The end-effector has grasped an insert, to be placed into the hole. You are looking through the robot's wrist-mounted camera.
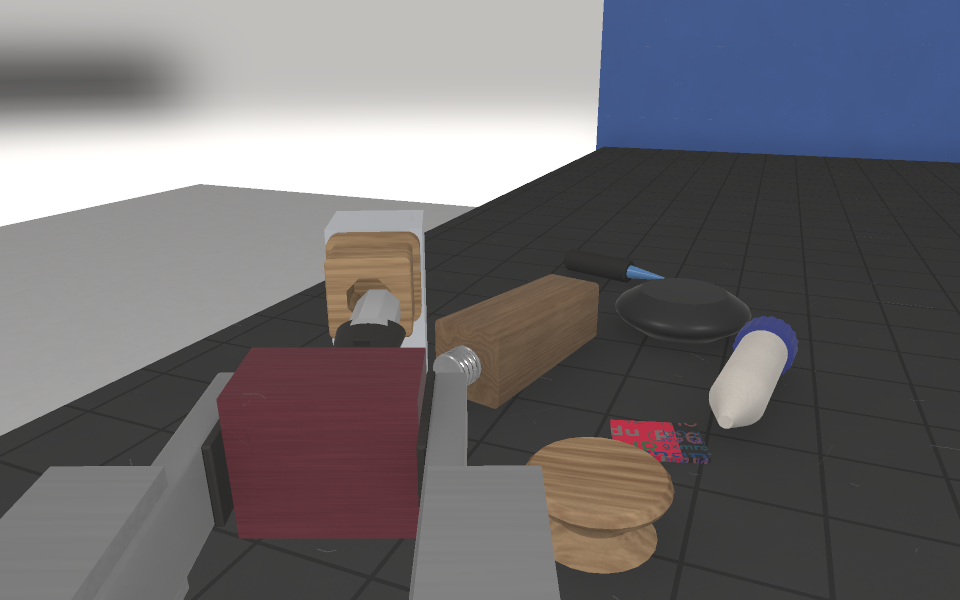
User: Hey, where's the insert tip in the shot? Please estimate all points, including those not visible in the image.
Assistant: [379, 308]

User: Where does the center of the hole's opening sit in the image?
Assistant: [369, 299]

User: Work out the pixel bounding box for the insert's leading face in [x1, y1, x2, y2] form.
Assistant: [359, 289, 399, 326]

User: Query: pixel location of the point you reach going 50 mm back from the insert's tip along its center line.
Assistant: [345, 409]

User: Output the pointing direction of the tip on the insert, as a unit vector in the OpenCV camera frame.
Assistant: [0.00, -0.38, 0.93]

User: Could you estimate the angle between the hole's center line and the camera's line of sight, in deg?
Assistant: 20°

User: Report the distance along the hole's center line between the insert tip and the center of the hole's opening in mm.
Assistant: 2.9 mm

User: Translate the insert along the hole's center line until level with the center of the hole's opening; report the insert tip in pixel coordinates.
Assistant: [380, 304]

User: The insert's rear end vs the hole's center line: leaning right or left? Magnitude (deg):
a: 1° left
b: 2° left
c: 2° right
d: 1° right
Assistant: b

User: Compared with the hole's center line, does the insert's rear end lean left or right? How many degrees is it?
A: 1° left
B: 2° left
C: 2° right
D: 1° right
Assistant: B

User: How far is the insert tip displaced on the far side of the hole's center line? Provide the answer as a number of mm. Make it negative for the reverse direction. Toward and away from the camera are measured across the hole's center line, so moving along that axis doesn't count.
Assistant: 0.7

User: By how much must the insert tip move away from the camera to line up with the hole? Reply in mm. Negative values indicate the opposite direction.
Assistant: -0.7

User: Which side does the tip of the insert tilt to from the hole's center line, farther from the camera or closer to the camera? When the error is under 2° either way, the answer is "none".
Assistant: Closer

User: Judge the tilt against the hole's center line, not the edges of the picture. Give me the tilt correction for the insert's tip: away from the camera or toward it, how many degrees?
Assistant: Away from the camera, 4°
